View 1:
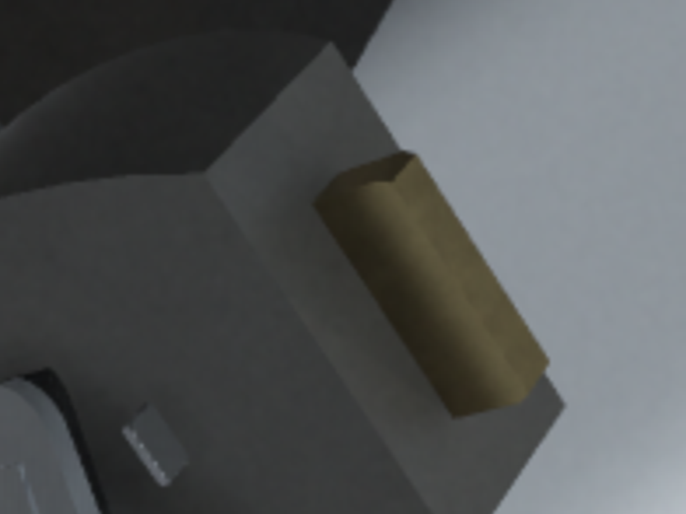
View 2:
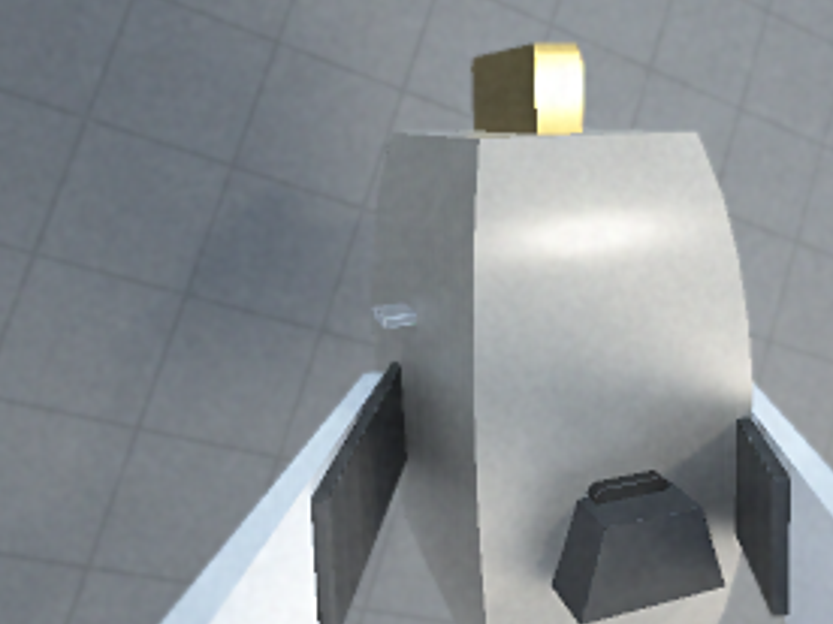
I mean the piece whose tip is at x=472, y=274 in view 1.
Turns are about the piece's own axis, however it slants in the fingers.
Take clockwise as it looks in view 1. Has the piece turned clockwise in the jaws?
no
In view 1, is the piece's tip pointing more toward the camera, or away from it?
toward
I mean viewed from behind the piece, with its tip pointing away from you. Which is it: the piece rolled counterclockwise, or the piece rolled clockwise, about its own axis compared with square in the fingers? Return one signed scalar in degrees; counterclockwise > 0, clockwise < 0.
-20.0
